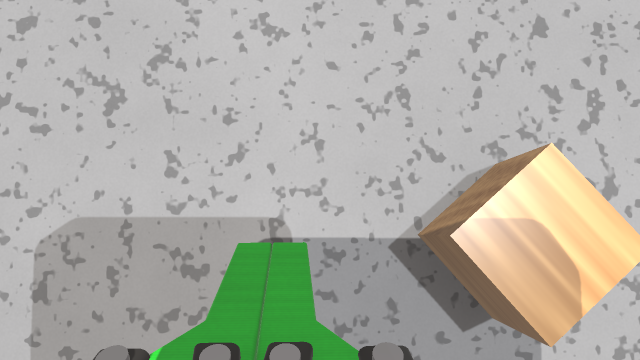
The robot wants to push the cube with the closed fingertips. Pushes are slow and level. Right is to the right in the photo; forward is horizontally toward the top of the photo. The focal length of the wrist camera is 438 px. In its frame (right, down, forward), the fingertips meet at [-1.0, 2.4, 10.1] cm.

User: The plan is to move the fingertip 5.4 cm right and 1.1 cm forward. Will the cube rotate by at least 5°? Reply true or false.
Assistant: true

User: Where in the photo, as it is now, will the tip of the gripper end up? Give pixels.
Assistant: [506, 234]
